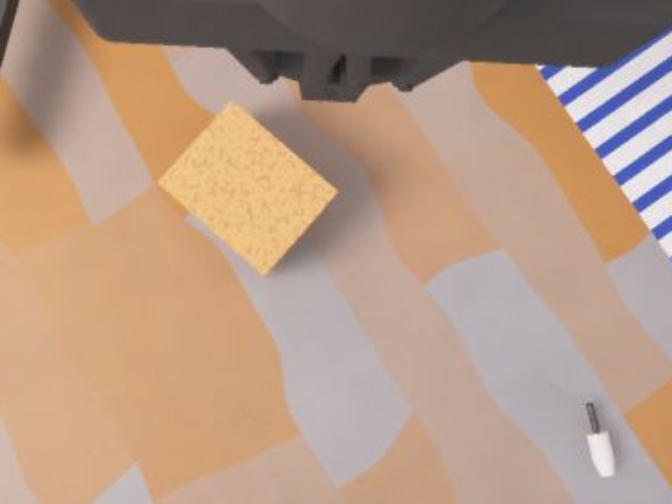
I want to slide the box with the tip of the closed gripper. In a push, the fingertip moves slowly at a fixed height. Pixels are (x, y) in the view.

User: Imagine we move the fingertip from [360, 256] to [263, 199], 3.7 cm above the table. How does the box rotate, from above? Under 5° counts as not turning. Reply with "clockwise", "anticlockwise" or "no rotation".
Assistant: no rotation
